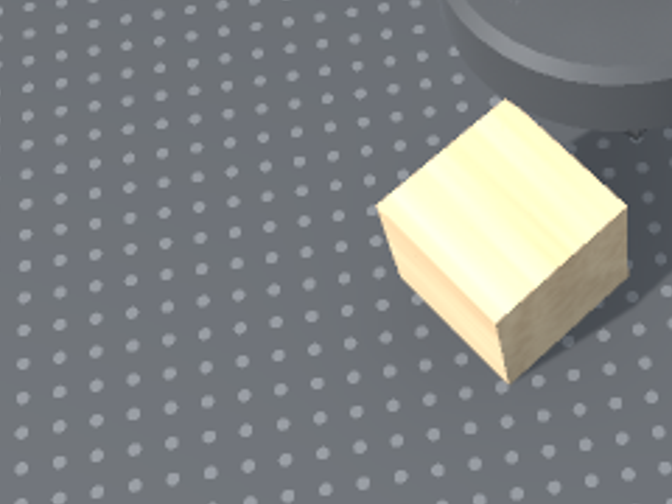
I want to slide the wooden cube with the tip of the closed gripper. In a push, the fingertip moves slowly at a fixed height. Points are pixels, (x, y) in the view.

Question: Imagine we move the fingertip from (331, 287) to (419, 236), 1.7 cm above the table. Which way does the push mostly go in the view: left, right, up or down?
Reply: right

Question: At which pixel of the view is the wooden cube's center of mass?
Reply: (508, 242)

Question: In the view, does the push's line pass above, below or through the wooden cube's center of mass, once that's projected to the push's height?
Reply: Above it

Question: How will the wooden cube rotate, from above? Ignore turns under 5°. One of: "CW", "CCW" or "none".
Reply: CW
